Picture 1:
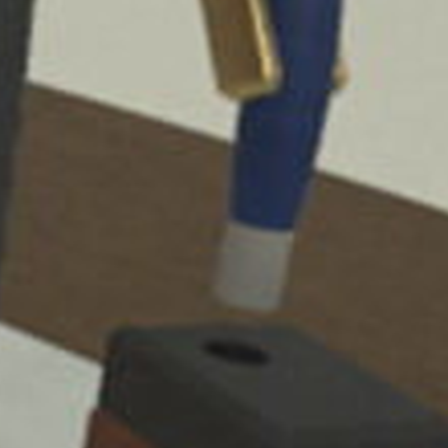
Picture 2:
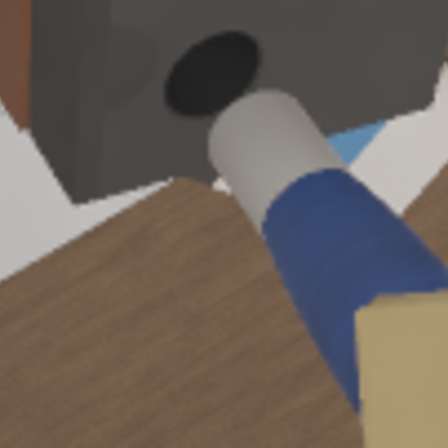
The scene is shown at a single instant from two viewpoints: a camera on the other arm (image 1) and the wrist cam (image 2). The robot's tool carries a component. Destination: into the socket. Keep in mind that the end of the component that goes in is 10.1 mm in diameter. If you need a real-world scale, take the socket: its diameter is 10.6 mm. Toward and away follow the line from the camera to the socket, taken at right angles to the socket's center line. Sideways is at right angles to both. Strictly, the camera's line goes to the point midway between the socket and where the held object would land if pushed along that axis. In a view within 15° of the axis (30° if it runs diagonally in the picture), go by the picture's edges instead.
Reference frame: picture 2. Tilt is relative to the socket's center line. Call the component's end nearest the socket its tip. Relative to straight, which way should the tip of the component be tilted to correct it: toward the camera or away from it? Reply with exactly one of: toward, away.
toward
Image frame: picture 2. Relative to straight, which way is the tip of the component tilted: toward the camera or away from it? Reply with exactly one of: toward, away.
away
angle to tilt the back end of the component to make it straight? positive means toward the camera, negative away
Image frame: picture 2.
-3°
